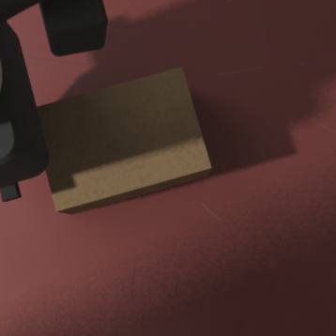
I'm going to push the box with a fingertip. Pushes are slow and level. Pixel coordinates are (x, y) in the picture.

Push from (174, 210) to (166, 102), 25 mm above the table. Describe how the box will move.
It slides, and turns counterclockwise by about 50° (seen from above).
